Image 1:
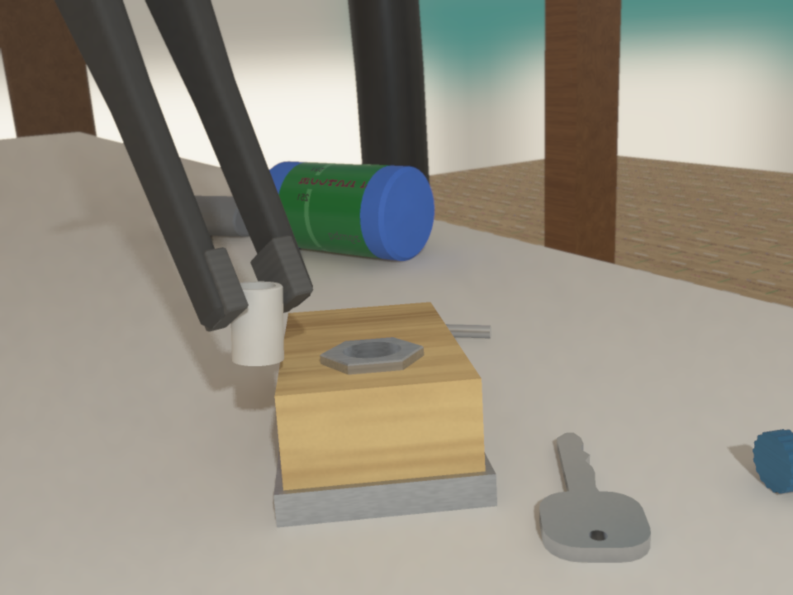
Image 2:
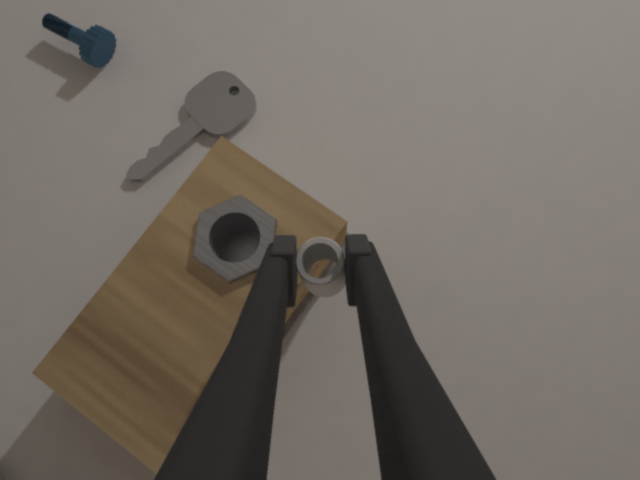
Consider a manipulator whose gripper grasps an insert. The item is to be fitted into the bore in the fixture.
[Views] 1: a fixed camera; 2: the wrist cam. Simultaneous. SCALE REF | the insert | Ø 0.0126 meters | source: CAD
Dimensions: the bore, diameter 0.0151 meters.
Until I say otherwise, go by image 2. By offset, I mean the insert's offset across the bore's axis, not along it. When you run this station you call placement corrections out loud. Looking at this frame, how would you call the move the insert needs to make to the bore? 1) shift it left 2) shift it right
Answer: 1
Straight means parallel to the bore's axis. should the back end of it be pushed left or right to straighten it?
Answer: right
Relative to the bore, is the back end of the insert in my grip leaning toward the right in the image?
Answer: No
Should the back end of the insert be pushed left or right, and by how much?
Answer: Right, 3°
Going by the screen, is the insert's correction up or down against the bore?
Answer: The correction is up on the screen.
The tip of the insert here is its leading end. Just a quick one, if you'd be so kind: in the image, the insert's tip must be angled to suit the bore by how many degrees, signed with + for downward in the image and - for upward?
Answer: -2°
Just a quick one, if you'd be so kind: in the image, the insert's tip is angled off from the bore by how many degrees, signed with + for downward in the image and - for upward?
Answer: +2°
